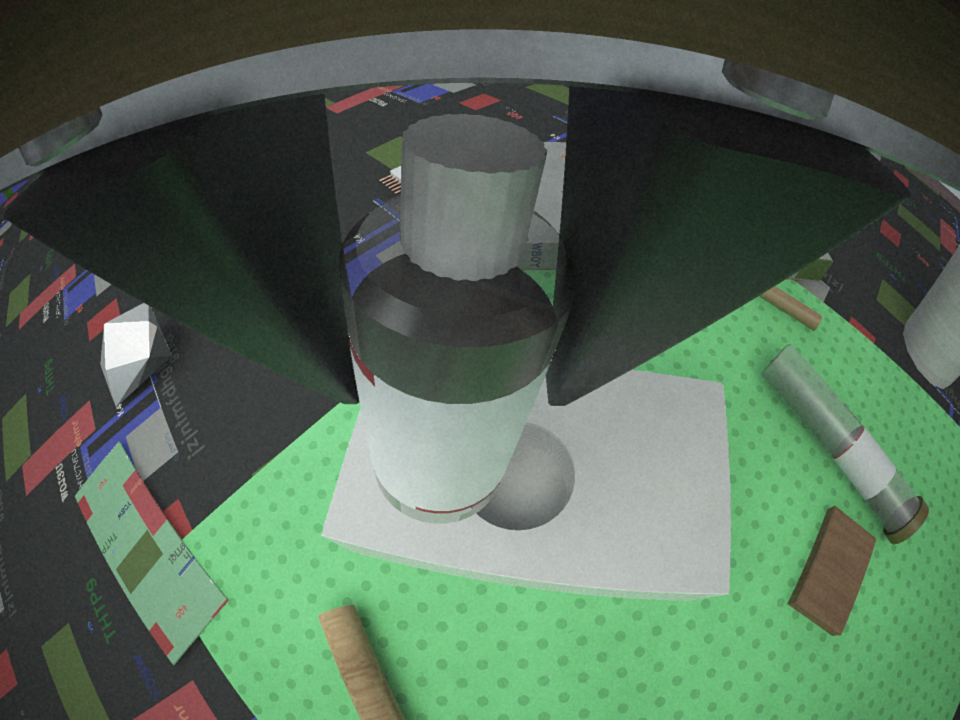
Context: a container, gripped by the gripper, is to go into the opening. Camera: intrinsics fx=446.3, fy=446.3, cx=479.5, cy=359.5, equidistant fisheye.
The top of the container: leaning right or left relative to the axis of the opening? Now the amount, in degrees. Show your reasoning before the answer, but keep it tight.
Bottom at (437, 466)
50 mm back along its center line: (456, 295)
If it were straight, that would be at (391, 323)
The difference has a component of 63.6 px right
At about 8.35 px/mm, that's 63.6 / 8.35 = 7.6 mm
Its top leans asin(7.6 / 50) = 9° that way, so its bottom points left
=> right, 9°
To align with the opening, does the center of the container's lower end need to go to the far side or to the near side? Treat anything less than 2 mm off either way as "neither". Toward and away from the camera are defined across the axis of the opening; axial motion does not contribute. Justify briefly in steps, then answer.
Bottom at (437, 466), opening at (517, 473)
Gap along the axis ≈ 26.5 mm
Pushed straight in, it lands at (449, 497)
Its miss has a component of 19.4 px to the near side
Scale that way ≈ 3.51 px/mm
Offset = 19.4 / 3.51 = 5.5 mm
=> far side
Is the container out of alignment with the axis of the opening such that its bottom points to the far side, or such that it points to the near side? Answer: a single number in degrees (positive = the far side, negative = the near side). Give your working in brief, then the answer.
Bottom at (437, 466)
50 mm back along its center line: (456, 295)
If it were straight, that would be at (391, 323)
The difference has a component of 27.9 px to the far side
At about 6.51 px/mm, that's 27.9 / 6.51 = 4.3 mm
Its top leans asin(4.3 / 50) = 5° that way, so its bottom points to the near side
=> -5
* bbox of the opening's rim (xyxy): [460, 421, 575, 530]
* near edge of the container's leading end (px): (439, 517)
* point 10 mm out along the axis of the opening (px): (519, 461)
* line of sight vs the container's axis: 24°
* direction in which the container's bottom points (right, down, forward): [-0.12, 0.61, 0.78]
